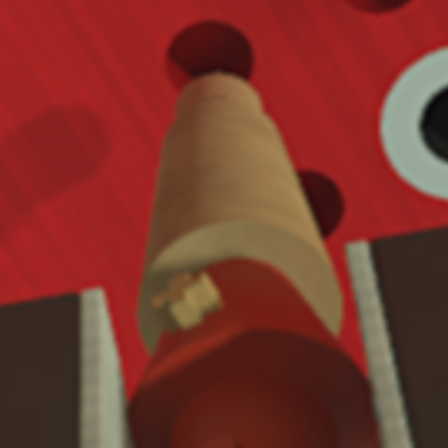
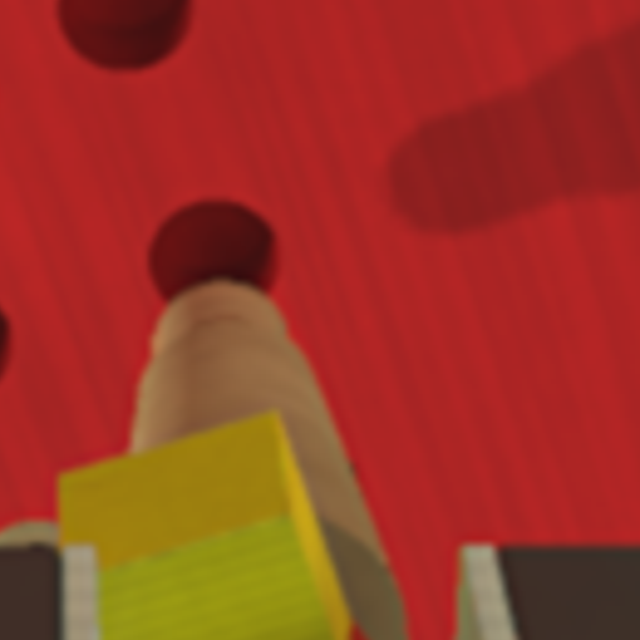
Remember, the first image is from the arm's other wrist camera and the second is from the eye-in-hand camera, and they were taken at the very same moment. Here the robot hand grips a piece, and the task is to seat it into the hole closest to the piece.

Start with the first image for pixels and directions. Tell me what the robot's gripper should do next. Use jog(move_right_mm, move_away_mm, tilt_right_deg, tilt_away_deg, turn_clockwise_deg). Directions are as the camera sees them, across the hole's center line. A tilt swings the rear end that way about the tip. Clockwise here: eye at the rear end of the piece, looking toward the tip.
jog(-0.1, 0.1, 0, 0, 0)
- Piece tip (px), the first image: (217, 113)
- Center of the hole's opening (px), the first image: (209, 61)
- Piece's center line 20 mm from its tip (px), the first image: (232, 254)
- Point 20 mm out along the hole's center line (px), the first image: (223, 188)
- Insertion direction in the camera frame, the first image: [0.00, -0.39, 0.92]
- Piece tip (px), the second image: (221, 341)
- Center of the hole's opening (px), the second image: (214, 260)
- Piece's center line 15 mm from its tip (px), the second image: (239, 496)
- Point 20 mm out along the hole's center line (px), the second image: (236, 452)
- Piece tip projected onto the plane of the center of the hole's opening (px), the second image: (212, 261)
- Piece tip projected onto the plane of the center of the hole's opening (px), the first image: (211, 60)
